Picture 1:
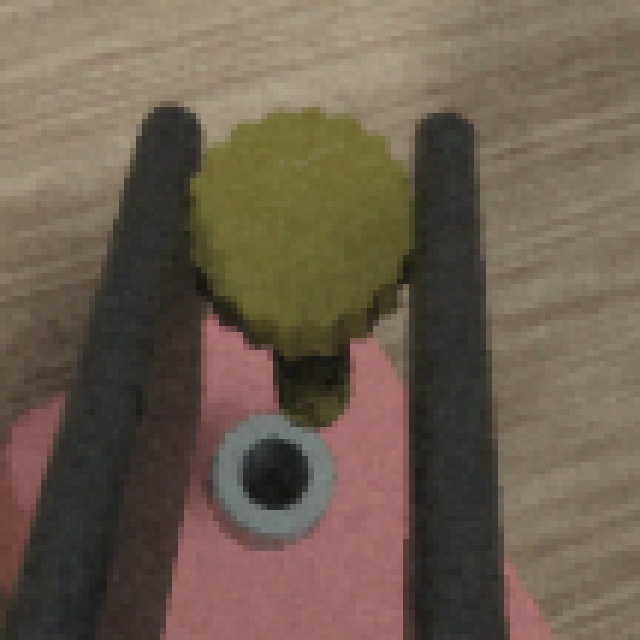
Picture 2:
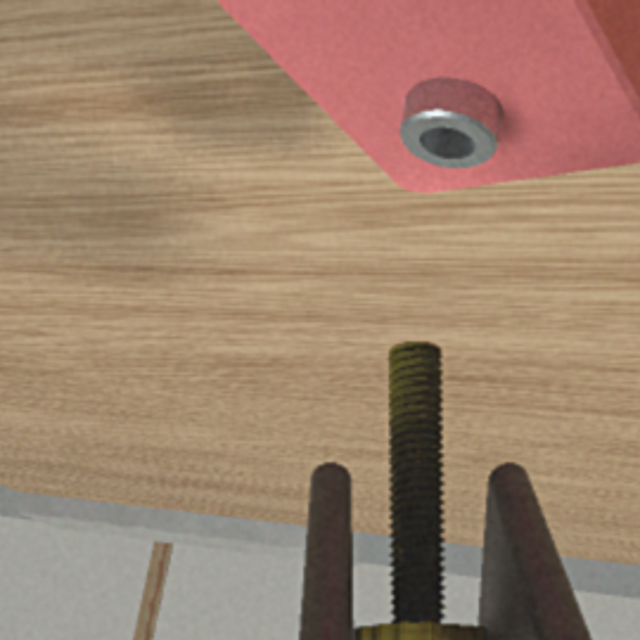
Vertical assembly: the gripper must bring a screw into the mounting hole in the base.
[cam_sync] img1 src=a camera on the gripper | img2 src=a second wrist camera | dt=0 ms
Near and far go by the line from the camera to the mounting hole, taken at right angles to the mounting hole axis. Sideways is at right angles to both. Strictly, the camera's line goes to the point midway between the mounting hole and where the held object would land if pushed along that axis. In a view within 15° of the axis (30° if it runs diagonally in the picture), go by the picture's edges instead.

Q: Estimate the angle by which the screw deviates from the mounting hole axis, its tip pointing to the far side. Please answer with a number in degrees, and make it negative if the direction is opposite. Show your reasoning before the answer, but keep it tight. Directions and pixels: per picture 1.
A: Tip at [313, 392]
30 mm back along its center line: [303, 247]
If it were straight, that would be at [391, 243]
The difference has a component of 43.2 px to the near side
At about 14.59 px/mm, that's 43.2 / 14.59 = 3.0 mm
Its tail end leans asin(3.0 / 30) = 6° that way, so its tip points to the far side
Final answer: 6
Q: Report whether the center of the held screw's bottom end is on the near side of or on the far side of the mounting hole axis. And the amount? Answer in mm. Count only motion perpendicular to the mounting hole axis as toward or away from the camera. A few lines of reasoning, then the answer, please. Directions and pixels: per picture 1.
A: Picture 1: tip at [313, 392], mounting hole at [275, 473]
Picture 2: tip at [415, 350], mounting hole at [447, 143]
Let g be the gap along the axis, d the offset away from picture 1's camera, and s the offset to the right in picture 1
s ≈ -0.3 mm
In picture 1 it looks 6.5 mm out along the axis: 0.31 g + 0.95 d = 6.5
In picture 2 it looks 20.6 mm out along the axis: 0.86 g + 0.46 d - 0.21 s = 20.6
Solving: g = 24.5 mm, d = -1.2 mm
Final answer: near side, 1.2 mm
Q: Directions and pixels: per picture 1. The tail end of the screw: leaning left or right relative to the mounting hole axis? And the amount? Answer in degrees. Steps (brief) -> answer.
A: Tip at [313, 392]
30 mm back along its center line: [303, 247]
If it were straight, that would be at [391, 243]
The difference has a component of 75.6 px left
At about 15.71 px/mm, that's 75.6 / 15.71 = 4.8 mm
Its tail end leans asin(4.8 / 30) = 9° that way, so its tip points right
Final answer: left, 9°
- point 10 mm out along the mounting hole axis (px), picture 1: [293, 438]
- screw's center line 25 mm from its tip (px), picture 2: [417, 581]
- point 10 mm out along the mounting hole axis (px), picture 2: [431, 227]
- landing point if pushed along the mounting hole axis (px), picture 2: [454, 141]
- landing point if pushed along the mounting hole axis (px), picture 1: [266, 481]
